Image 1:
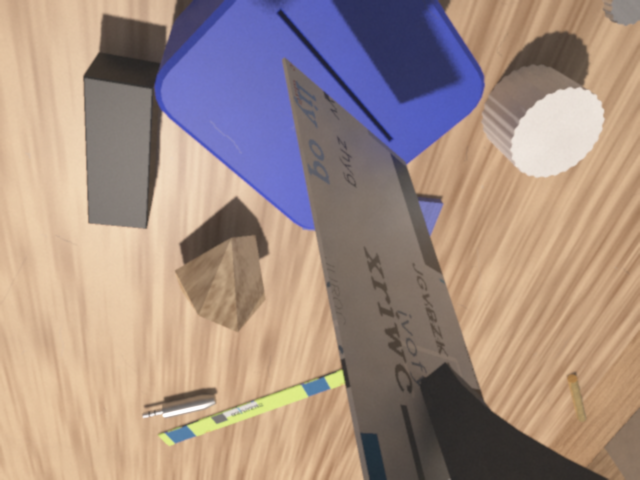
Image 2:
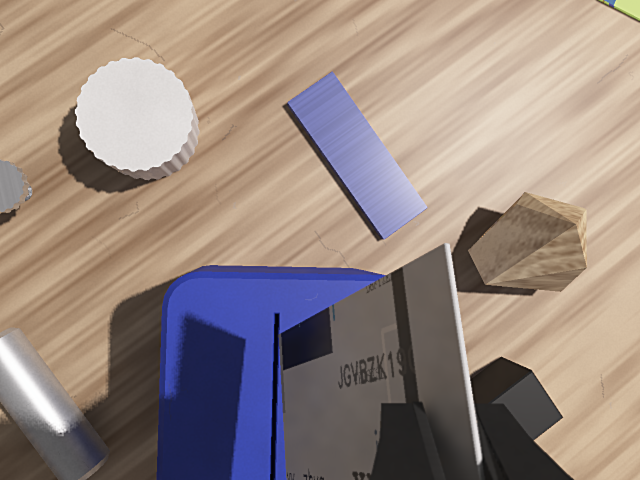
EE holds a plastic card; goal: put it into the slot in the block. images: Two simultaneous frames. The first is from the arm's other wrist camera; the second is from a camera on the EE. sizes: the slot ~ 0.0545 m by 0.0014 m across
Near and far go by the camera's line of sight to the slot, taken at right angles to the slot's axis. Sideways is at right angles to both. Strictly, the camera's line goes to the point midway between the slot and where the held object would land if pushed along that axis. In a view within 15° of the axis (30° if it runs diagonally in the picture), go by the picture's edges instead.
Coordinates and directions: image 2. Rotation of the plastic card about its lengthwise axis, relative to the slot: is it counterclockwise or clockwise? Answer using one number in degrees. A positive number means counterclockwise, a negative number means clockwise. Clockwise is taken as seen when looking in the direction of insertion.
1

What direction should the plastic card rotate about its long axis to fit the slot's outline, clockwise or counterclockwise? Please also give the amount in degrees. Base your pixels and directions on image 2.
Clockwise, 1°

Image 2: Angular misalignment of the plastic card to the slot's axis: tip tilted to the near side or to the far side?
Far side

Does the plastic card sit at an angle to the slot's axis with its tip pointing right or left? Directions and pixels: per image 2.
Left

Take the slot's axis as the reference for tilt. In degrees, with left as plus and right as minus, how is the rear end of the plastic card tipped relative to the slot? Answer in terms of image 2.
-17°

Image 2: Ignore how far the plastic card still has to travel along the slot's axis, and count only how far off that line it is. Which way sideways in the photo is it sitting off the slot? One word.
right

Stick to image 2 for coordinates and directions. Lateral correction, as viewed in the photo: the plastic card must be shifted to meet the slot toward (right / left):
Left

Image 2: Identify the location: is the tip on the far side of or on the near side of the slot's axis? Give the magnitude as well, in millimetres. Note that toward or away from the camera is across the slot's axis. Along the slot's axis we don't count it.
Far side, 2.2 mm

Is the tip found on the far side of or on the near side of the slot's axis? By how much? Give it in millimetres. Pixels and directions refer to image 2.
Far side, 2.2 mm
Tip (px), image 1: (352,117)
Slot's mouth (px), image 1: (340,81)
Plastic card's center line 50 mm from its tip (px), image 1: (401,292)
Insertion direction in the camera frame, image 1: [-0.16, -0.59, 0.79]
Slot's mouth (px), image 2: (274,400)
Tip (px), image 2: (285,436)
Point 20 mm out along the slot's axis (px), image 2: (278,419)
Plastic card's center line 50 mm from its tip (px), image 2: (365,433)
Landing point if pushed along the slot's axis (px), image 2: (279,407)
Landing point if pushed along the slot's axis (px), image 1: (332,80)
